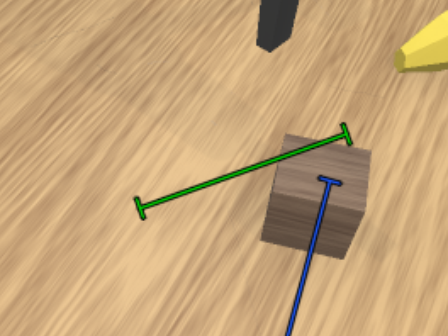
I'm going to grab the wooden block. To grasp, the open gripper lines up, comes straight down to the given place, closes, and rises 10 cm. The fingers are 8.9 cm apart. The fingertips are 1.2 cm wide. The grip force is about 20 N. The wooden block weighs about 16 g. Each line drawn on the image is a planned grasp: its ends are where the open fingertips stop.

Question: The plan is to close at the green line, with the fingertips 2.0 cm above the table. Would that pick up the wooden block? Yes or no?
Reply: No
